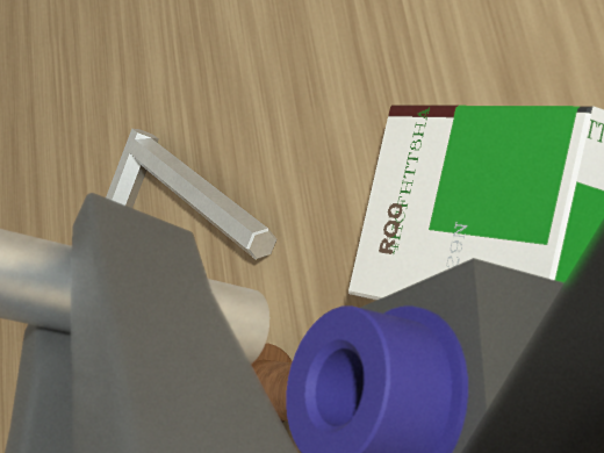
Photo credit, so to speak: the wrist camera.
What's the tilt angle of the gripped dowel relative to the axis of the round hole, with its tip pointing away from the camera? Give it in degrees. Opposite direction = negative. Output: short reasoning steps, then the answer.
Tip at (246, 328)
30 mm back along its center line: (44, 283)
If it were straight, that would be at (44, 283)
The difference has a component of 0.3 px toward the camera
At about 3.47 px/mm, that's 0.3 / 3.47 = 0.1 mm
Its back end leans asin(0.1 / 30) = 0° that way
Answer: 0

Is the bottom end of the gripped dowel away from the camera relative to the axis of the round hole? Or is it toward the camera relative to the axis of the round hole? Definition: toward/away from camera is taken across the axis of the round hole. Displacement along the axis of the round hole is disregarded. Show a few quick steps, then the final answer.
Tip at (246, 328), round hole at (333, 385)
Gap along the axis ≈ 16.6 mm
Pushed straight in, it lands at (345, 350)
Its miss has a component of 4.5 px toward the camera
Scale that way ≈ 4.49 px/mm
Offset = 4.5 / 4.49 = 1.0 mm
Answer: Toward

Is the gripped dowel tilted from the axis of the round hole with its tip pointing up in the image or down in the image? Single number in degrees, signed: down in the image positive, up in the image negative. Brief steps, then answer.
Tip at (246, 328)
30 mm back along its center line: (44, 283)
If it were straight, that would be at (44, 283)
The difference has a component of 0.6 px up in the image
At about 8.23 px/mm, that's 0.6 / 8.23 = 0.1 mm
Its back end leans asin(0.1 / 30) = 0° that way
Answer: 0

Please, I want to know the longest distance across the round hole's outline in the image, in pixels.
79

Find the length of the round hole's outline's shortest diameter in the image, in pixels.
48

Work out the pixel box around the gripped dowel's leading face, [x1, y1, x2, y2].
[223, 289, 269, 367]

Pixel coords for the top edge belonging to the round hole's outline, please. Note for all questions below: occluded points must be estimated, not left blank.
(341, 347)

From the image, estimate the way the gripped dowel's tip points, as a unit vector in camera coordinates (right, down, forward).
[0.86, 0.22, 0.46]

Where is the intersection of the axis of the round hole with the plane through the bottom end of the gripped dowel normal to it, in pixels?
(234, 365)
